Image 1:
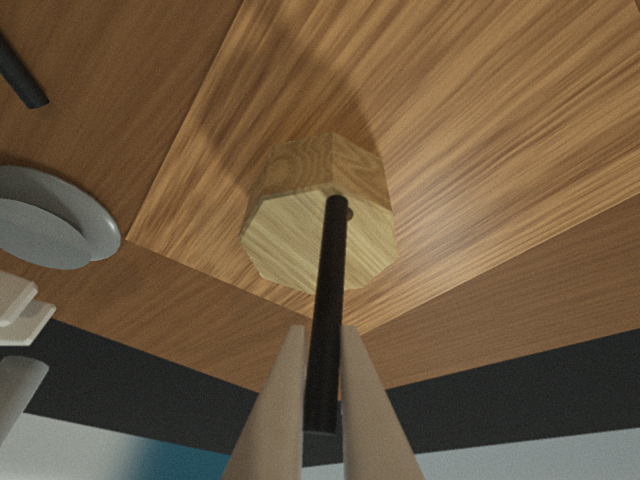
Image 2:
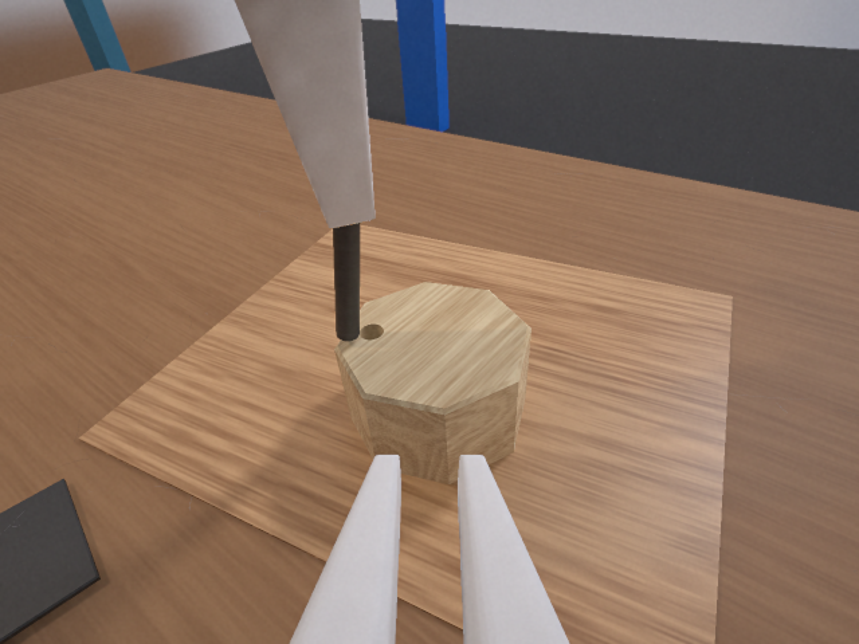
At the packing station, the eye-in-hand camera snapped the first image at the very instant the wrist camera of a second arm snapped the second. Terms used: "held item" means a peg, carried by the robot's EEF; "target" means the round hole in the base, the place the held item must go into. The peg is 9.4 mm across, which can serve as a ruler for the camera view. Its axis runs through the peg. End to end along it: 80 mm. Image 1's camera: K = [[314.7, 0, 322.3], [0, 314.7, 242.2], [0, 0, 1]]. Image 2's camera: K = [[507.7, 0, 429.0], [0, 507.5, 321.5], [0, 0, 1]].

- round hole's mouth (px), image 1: (341, 214)
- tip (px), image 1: (337, 202)
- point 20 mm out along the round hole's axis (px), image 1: (342, 248)
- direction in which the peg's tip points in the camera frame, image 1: [0.09, -0.82, 0.57]
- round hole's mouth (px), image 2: (371, 331)
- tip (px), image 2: (347, 333)
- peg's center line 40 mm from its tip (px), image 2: (346, 249)
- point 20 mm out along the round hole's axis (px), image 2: (364, 292)
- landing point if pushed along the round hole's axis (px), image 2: (349, 340)
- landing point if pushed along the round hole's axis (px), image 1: (337, 197)
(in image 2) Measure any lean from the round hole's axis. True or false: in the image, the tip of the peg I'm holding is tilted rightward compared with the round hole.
False
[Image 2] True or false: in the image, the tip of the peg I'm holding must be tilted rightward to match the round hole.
True
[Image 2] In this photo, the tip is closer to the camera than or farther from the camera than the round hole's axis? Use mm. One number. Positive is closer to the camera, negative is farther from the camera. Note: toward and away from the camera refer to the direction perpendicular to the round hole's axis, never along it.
2.5
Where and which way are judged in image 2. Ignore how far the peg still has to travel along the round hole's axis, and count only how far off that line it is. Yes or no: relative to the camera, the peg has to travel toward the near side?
No
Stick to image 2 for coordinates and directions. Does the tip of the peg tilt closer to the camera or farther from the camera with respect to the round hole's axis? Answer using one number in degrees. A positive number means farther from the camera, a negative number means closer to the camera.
4
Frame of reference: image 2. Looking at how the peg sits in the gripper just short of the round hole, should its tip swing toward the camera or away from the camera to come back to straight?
Its tip should swing 4° toward the camera.
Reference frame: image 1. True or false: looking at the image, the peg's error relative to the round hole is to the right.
False
